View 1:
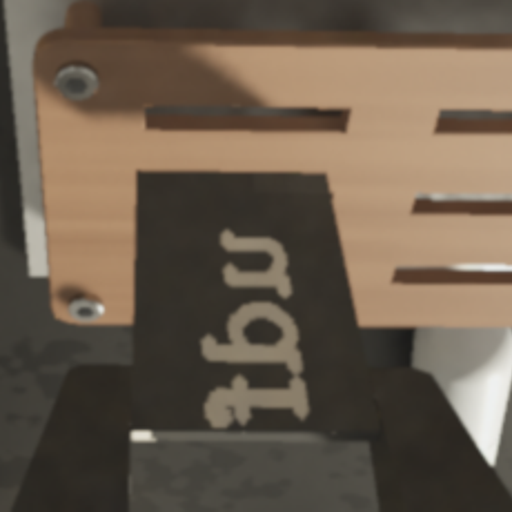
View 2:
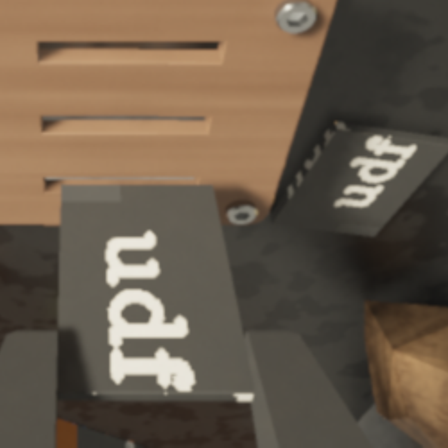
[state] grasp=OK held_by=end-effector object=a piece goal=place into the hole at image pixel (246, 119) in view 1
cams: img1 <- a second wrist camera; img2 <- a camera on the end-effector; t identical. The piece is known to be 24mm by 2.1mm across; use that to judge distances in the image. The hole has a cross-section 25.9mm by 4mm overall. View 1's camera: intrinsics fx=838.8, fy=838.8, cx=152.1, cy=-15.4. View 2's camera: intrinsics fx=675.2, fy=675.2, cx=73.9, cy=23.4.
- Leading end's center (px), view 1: (230, 175)
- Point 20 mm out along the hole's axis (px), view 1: (264, 247)
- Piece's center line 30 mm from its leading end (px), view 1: (253, 415)
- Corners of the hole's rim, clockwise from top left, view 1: (145, 106), (350, 108), (345, 132), (144, 129)
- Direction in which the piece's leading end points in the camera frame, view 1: [0.00, -0.60, 0.80]
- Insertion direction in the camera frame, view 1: [0.00, -0.56, 0.83]
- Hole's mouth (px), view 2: (120, 185)
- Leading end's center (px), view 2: (136, 187)
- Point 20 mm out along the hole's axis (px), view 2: (127, 298)
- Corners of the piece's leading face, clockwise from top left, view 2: (60, 183), (212, 183), (210, 191), (61, 191)
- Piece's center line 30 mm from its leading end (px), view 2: (153, 380)
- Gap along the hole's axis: 4.4 mm
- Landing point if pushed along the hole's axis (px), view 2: (134, 165)
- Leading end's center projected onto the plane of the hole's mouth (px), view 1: (227, 150)
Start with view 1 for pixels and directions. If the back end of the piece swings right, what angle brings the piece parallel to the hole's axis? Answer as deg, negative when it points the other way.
0.7
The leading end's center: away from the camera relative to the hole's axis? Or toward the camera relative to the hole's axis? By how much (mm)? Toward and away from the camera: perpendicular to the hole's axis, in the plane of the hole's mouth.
Away, 5.1 mm
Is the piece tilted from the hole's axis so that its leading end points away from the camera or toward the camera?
Toward
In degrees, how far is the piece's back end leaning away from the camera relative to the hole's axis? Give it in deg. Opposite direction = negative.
3.2
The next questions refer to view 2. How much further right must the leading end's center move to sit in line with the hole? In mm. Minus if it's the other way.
-2.5
